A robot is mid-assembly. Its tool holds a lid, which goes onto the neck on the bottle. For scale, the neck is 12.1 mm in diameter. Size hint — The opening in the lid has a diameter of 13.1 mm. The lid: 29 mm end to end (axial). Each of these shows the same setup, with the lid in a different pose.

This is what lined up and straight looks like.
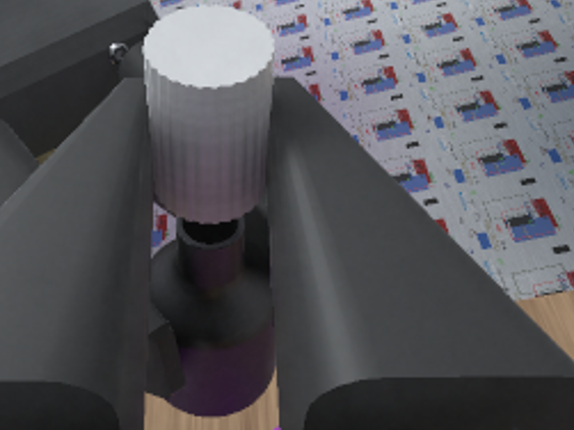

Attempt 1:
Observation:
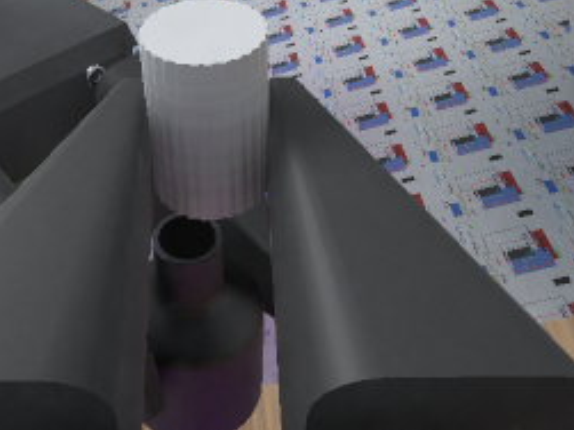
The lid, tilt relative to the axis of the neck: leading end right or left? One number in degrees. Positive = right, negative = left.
1
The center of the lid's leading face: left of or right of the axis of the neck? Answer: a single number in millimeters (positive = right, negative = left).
4.6
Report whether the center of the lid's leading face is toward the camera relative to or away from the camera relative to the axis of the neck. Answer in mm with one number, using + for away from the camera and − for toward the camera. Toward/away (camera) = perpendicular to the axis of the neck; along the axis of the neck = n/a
1.9
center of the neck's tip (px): (187, 236)
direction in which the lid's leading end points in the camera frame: [0.04, 0.83, 0.56]

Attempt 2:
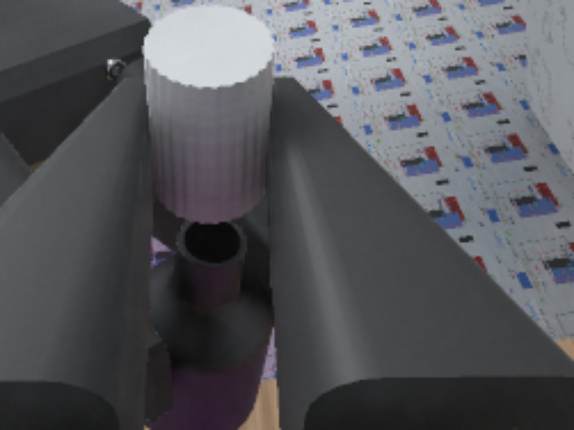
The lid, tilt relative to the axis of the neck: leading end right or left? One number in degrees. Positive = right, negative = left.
5
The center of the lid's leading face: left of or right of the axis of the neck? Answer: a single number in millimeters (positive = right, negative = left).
-1.8
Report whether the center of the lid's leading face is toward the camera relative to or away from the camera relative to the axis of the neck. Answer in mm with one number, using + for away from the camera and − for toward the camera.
2.5
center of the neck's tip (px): (212, 240)
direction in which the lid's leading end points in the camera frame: [0.00, 0.76, 0.66]

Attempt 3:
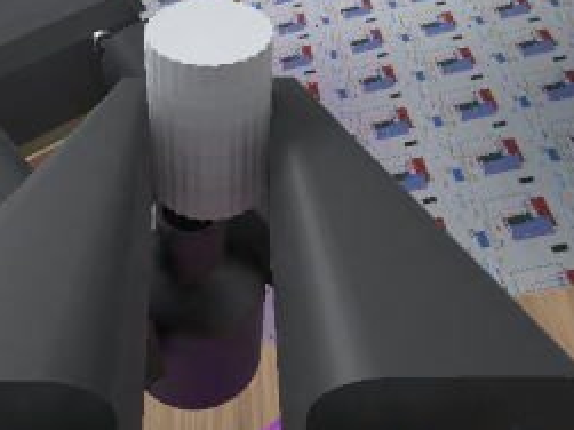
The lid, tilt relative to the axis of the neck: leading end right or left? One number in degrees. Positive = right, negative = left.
0
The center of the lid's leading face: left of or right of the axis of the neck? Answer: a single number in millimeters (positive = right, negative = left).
3.3
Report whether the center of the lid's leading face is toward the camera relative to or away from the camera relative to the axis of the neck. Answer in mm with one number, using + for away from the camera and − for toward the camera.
-0.3
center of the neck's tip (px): (190, 208)
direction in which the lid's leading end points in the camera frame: [0.00, 0.83, 0.56]

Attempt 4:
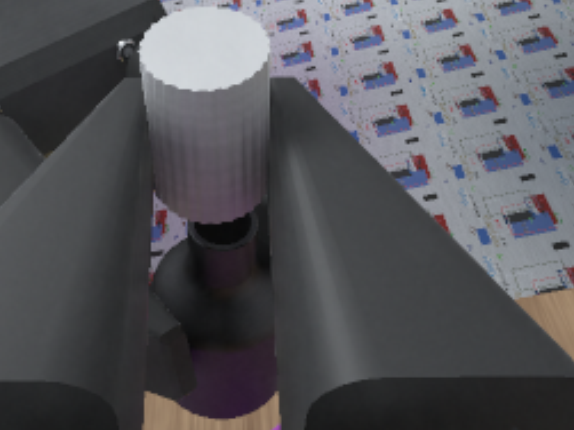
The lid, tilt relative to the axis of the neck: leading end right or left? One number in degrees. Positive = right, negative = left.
2
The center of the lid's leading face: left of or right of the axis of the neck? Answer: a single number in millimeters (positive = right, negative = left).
-1.9
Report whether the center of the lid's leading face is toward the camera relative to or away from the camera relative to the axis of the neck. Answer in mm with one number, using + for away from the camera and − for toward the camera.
1.7
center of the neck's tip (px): (222, 221)
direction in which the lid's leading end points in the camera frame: [0.03, 0.74, 0.67]

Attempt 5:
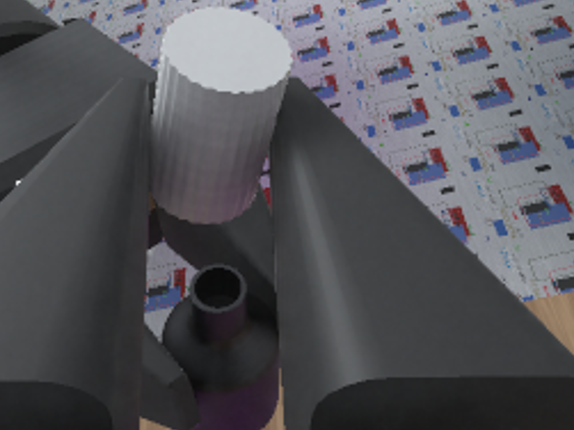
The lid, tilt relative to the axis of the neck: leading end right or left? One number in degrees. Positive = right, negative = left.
-10
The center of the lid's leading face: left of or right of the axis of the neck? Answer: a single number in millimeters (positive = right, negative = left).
-1.8
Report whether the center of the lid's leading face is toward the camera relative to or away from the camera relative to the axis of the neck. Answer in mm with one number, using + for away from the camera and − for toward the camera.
-8.9
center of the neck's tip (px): (217, 287)
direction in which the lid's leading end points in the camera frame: [-0.14, 0.73, 0.66]

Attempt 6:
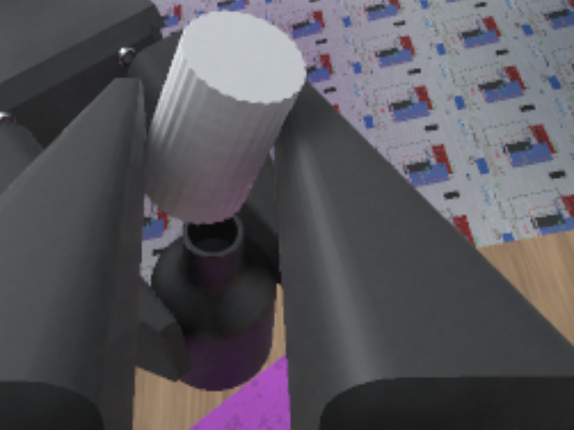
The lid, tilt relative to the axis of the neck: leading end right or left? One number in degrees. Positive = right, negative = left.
-17
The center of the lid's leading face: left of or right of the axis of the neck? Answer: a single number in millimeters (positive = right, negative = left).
-3.2
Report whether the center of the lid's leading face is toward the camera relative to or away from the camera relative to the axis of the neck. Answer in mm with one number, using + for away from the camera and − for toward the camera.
-7.1
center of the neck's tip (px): (212, 230)
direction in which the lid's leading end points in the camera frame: [-0.28, 0.69, 0.67]

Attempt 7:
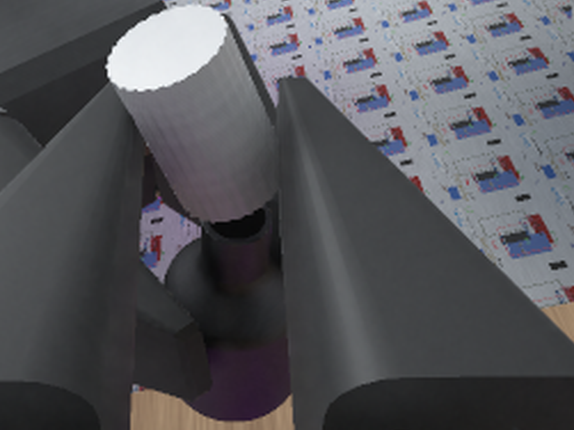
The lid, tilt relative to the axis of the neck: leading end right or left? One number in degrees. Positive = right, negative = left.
20
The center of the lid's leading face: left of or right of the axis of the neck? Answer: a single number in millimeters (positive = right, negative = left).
-0.9
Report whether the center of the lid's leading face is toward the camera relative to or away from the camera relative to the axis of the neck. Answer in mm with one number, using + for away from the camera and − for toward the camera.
1.2
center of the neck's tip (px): (236, 216)
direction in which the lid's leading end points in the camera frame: [0.34, 0.73, 0.59]
